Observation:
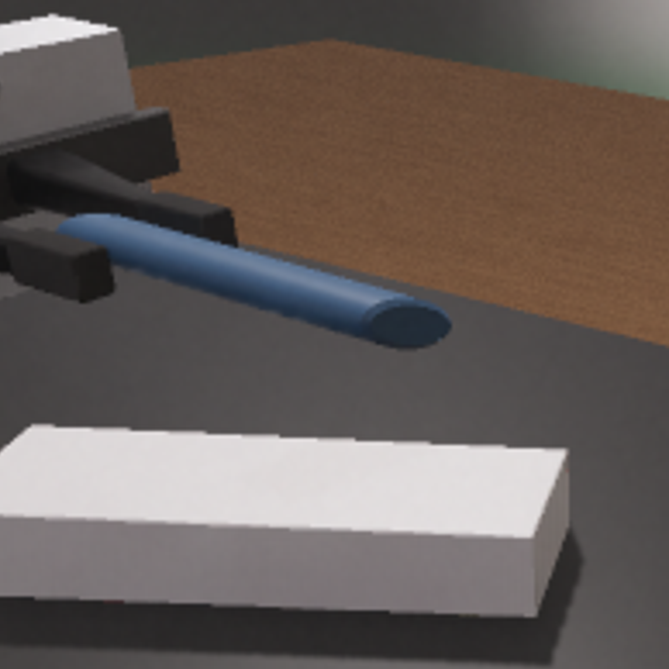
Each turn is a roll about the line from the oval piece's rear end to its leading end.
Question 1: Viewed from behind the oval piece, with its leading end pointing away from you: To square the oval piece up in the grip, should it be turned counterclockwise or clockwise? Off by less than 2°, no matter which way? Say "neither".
clockwise
